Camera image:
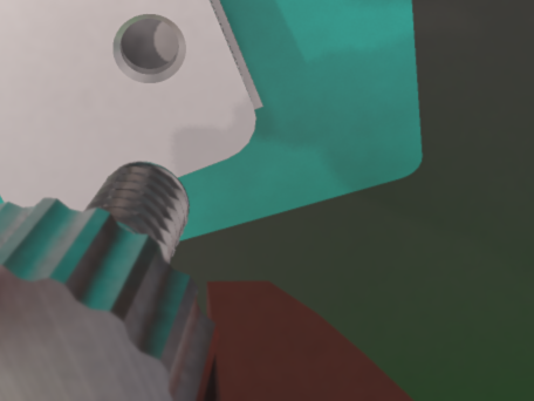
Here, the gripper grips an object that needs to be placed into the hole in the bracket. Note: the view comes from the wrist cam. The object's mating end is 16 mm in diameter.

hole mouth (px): (149, 49)
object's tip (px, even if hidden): (147, 199)
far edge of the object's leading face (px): (145, 234)
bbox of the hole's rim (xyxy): [119, 20, 179, 77]
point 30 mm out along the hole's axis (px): (147, 89)
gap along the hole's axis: 71 mm
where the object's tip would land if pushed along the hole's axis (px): (152, 61)
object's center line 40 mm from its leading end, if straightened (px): (140, 397)
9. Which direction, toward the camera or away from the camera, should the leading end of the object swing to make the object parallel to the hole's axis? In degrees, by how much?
0°
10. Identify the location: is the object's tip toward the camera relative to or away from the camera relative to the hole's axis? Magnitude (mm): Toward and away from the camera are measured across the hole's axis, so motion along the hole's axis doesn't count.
away, 4 mm
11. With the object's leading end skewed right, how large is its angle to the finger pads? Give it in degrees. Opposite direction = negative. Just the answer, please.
+16
